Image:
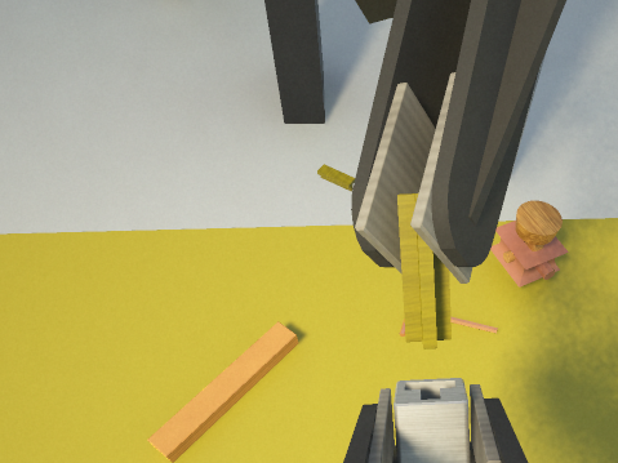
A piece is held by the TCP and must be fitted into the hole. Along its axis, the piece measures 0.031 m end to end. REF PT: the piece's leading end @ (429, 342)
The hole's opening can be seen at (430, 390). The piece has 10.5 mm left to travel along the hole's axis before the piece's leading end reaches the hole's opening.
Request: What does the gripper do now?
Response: Turn the piece 2 deg clockwise, as seen from its back end. Then slide it straight in.
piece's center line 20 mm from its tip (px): (424, 247)
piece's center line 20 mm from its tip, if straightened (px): (424, 247)
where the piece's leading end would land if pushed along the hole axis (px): (431, 389)
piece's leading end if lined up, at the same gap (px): (428, 343)
